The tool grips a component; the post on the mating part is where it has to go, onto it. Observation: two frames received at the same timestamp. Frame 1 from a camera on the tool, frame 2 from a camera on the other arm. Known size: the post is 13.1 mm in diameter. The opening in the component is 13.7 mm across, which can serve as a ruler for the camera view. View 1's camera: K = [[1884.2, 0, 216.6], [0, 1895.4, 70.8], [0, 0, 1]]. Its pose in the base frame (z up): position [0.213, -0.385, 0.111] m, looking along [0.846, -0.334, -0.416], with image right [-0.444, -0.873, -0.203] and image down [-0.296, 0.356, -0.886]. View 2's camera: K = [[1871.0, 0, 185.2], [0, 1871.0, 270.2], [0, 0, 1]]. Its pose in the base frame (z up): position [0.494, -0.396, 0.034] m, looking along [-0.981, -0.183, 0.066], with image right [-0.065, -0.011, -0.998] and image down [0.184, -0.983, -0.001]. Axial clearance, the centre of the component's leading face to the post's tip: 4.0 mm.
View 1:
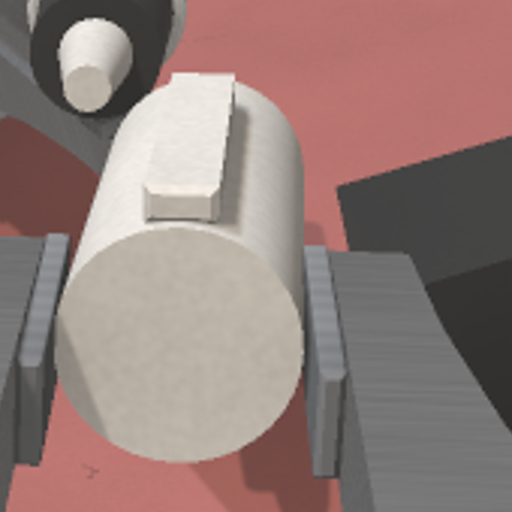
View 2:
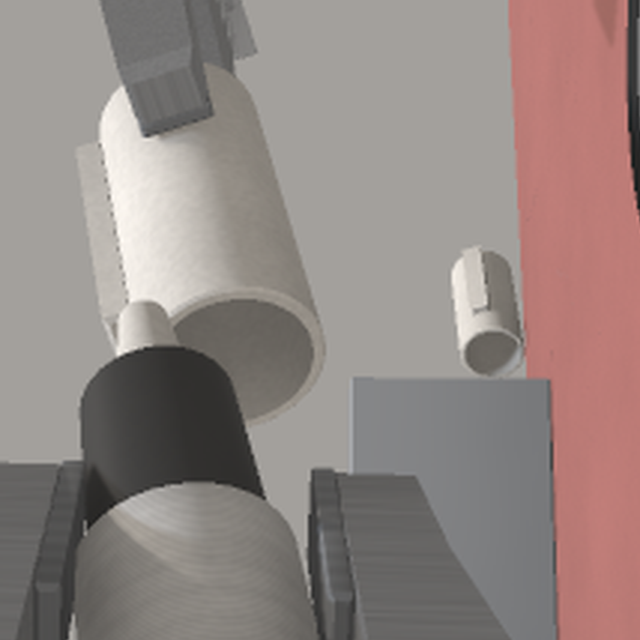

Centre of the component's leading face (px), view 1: x=206, y=170
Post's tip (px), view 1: x=87, y=88
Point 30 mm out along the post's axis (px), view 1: x=57, y=208
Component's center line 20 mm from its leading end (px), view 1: x=192, y=257
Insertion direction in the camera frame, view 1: [0.00, -0.26, 0.97]
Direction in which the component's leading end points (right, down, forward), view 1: [0.05, -0.26, 0.97]
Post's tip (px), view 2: x=143, y=320
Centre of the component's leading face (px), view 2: x=233, y=362
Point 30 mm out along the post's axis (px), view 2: x=110, y=127
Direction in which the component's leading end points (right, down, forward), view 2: [0.13, 0.61, -0.78]
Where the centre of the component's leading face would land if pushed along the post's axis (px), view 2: x=240, y=392
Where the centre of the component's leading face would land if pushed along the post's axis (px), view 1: x=206, y=155
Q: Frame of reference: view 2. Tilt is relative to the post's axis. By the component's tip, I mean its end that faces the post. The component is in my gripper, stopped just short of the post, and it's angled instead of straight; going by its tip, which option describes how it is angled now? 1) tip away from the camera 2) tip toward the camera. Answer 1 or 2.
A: 1
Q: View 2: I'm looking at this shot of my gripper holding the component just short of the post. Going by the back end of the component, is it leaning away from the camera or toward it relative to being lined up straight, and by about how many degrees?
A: Toward the camera, 2.5°
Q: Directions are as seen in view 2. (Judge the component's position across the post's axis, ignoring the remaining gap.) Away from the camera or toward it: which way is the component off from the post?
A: away
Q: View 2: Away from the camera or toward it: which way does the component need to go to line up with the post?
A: toward
